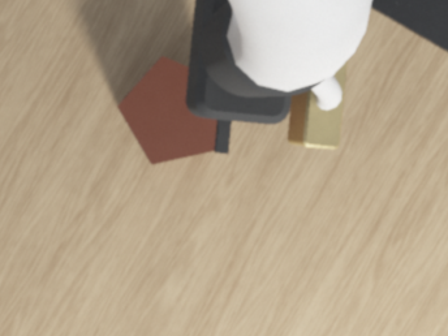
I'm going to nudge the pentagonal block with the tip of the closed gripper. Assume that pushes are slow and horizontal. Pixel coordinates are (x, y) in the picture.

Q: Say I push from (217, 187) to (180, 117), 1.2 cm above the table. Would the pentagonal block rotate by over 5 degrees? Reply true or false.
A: true
